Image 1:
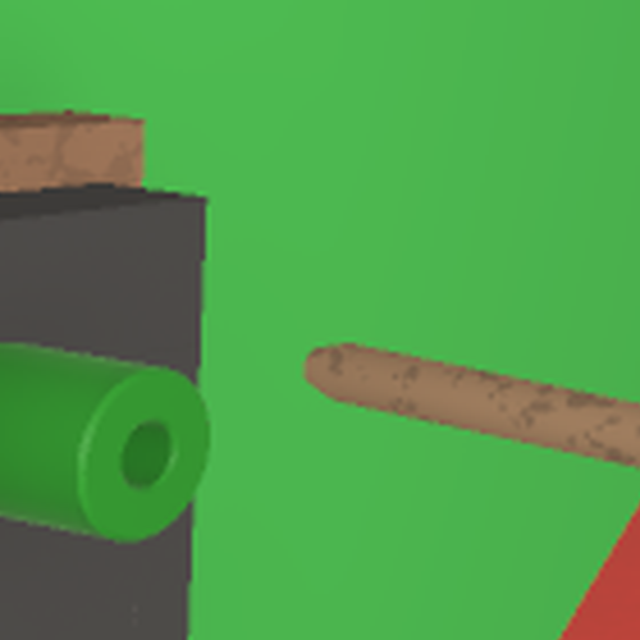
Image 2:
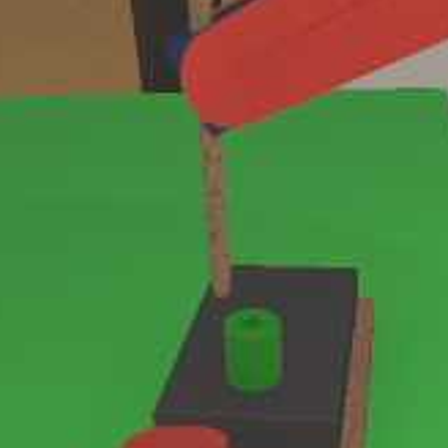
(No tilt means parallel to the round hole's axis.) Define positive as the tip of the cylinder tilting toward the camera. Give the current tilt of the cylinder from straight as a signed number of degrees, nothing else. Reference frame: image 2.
2
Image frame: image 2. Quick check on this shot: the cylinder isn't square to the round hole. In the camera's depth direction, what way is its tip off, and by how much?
Toward the camera, 2°
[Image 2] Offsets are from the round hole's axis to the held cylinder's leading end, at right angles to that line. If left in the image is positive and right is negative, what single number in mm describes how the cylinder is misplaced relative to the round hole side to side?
+5.8 mm
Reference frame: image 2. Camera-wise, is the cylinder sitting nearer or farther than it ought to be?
nearer
